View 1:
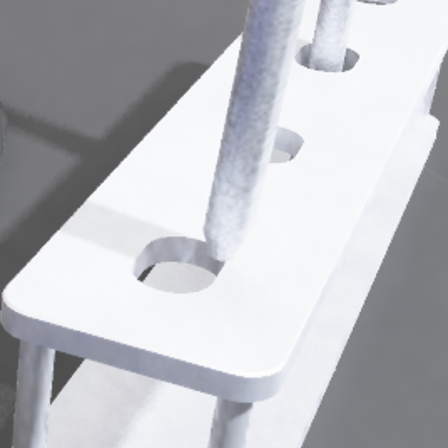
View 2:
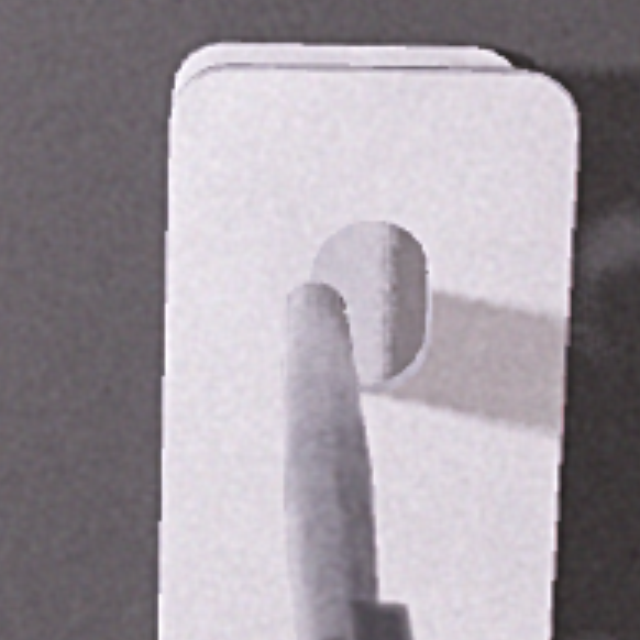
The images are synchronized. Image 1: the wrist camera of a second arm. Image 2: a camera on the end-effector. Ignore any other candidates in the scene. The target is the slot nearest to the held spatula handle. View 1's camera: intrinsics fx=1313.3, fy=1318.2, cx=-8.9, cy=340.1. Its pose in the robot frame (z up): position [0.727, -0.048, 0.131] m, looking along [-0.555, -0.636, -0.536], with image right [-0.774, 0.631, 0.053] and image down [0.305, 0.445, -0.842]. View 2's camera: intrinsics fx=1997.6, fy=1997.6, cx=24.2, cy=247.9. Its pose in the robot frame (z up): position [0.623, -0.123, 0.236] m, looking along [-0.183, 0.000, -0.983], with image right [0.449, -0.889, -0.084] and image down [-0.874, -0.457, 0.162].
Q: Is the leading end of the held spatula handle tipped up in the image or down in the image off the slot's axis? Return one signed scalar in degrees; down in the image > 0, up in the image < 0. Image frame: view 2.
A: -2.7

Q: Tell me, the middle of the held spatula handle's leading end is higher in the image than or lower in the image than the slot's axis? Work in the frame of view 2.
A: lower

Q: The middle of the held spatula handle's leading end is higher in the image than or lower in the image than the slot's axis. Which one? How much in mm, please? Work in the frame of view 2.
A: 1.8 mm lower
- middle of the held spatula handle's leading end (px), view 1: [224, 250]
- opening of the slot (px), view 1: [178, 263]
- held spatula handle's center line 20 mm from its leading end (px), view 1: [252, 118]
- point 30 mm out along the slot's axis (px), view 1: [208, 65]
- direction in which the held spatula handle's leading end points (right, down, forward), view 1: [-0.10, 0.85, 0.51]
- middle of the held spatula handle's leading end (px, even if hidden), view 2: [312, 330]
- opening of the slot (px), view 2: [370, 307]
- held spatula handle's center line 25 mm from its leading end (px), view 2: [319, 402]
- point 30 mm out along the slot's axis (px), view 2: [401, 376]
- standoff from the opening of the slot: 2.9 mm
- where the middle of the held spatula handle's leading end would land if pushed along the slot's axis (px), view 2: [311, 324]
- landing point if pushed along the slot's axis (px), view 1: [221, 268]

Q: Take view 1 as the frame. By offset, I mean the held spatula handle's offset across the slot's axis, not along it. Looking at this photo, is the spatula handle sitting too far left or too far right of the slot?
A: It's sitting too far right.

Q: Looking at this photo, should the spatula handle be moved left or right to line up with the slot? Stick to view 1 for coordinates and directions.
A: It should be moved left.
